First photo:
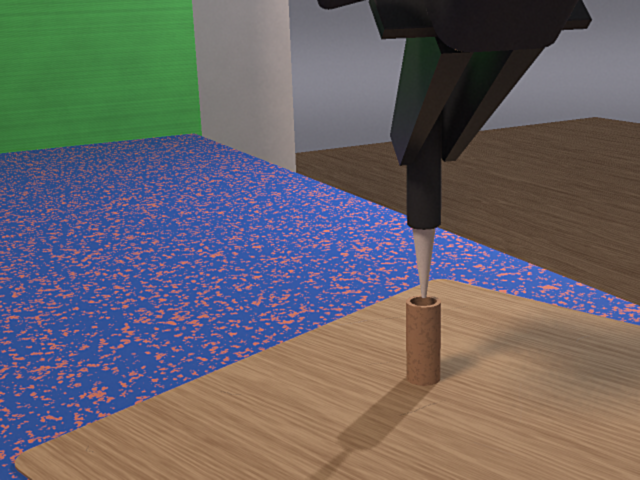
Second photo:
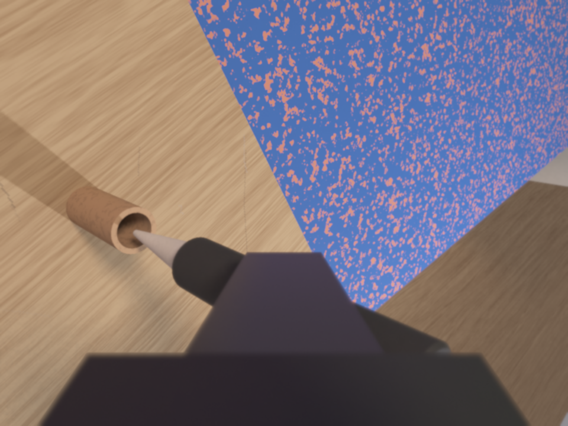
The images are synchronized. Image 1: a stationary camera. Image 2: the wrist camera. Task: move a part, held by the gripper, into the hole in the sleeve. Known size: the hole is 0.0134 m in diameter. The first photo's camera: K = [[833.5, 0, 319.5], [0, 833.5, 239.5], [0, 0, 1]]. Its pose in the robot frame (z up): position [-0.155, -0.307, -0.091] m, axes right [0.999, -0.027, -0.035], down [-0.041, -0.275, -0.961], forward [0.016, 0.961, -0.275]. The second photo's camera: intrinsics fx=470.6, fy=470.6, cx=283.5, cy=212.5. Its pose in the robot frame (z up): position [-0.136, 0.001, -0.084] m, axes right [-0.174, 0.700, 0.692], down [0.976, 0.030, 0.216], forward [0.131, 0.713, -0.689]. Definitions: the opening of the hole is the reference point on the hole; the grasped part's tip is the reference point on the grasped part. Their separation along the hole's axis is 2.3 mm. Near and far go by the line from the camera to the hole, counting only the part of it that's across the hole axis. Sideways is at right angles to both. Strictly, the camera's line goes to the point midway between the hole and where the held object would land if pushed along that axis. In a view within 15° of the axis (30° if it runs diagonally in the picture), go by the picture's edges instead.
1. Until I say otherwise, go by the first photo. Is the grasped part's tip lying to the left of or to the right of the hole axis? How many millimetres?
right, 0.4 mm
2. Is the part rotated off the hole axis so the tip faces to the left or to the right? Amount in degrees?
right, 0.1°
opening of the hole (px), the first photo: [423, 301]
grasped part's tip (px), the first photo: [424, 297]
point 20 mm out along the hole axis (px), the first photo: [423, 263]
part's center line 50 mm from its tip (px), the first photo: [423, 199]
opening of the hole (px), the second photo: [134, 230]
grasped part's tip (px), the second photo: [136, 233]
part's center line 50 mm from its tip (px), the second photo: [220, 276]
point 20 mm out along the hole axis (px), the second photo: [163, 245]
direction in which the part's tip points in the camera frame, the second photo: [-0.69, -0.21, 0.69]
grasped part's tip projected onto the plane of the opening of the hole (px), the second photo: [133, 231]
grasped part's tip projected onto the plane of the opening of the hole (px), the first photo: [424, 301]
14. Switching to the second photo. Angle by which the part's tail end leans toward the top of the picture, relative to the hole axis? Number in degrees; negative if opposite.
0.0
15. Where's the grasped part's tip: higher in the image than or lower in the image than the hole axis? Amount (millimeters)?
lower, 0.5 mm
